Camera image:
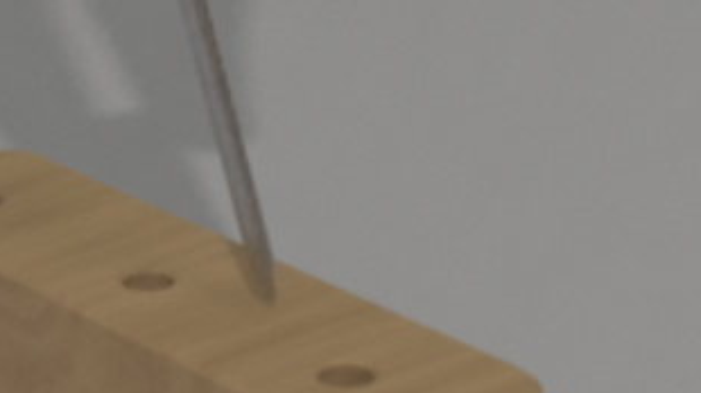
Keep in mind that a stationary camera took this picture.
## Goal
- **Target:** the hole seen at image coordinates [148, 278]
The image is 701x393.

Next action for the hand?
Swing the held tool's top 15° to the right and 6° nearer to the camera, pivoting on its tip. Shift the held tool 10.1 mm to the left and 7.3 mm further from the camera. Then push it straight in.
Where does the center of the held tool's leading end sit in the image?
(271, 298)
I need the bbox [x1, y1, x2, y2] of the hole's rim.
[122, 268, 174, 289]
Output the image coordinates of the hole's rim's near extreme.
(147, 289)
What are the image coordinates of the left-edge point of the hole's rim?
(122, 279)
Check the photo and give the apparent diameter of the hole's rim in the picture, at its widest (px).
52 px
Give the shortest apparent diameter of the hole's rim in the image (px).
21 px
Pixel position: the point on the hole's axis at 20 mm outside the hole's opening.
(149, 53)
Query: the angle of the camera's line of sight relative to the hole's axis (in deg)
66°
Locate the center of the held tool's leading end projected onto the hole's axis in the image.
(148, 264)
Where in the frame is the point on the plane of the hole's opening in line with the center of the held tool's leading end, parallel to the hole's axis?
(270, 313)
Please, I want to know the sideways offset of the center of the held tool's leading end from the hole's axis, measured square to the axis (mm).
12.4 mm
